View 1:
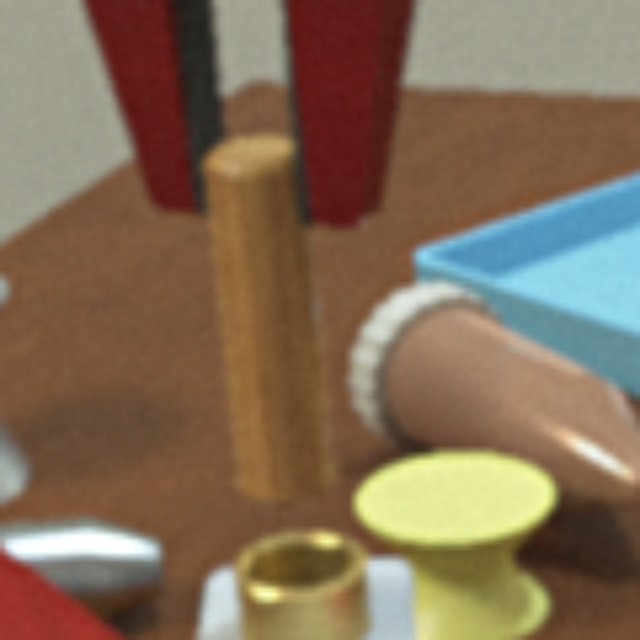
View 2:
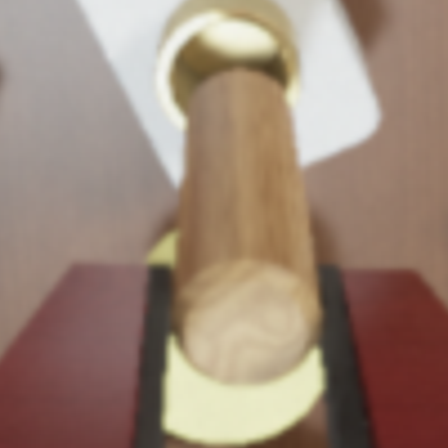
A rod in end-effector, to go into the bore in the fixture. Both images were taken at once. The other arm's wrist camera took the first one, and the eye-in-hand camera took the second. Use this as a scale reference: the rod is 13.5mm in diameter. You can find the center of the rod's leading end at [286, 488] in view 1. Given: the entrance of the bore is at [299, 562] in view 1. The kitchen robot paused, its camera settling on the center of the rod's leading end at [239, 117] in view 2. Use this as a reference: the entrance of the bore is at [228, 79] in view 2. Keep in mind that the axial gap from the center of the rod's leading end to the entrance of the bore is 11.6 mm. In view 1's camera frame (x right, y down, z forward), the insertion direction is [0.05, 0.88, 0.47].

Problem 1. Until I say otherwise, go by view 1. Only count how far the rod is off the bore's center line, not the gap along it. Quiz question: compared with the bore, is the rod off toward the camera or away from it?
Away from it
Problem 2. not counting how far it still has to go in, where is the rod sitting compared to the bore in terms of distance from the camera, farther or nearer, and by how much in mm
farther, 1.0 mm
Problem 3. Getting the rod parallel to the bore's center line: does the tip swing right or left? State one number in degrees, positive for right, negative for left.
-0.1
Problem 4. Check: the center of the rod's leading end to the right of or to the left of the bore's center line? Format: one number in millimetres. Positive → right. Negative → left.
-0.9
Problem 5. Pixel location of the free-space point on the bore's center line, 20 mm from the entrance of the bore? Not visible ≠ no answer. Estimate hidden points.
[288, 436]
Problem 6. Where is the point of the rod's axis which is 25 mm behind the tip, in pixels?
[271, 325]
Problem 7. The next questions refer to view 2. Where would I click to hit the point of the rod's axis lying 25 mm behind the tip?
[242, 207]
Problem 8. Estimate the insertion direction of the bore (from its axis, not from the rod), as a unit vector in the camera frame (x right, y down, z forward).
[-0.01, -0.33, 0.94]
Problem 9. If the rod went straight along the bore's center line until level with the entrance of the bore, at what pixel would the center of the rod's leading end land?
[238, 82]
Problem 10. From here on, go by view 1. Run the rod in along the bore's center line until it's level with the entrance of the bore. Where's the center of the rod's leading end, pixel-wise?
[293, 560]
